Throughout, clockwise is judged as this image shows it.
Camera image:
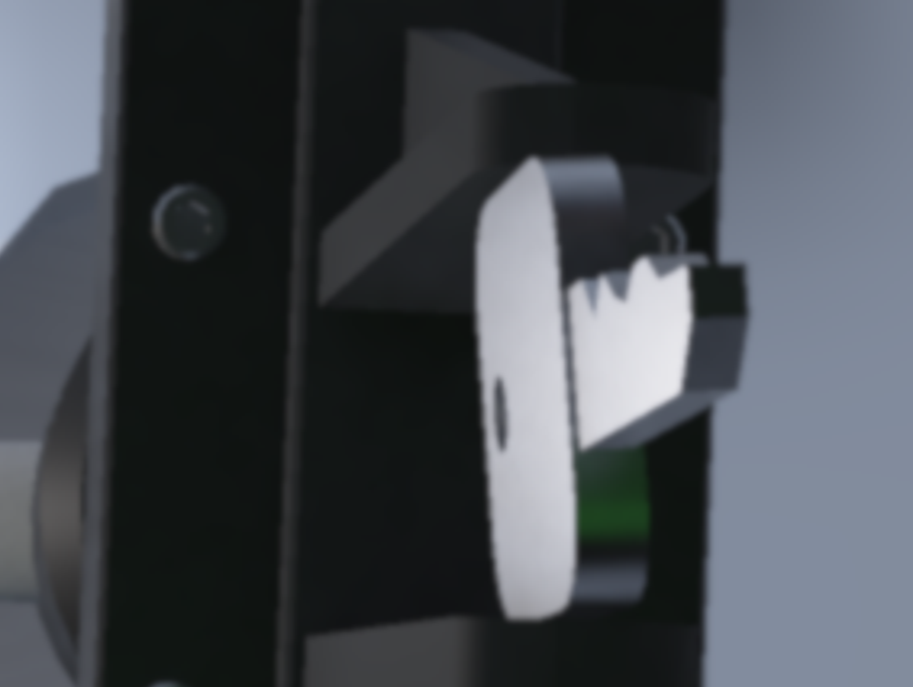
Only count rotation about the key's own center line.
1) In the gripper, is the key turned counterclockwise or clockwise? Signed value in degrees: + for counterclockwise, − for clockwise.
6
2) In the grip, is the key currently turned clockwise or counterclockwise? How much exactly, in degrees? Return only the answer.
6 degrees counterclockwise
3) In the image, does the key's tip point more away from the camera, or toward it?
toward
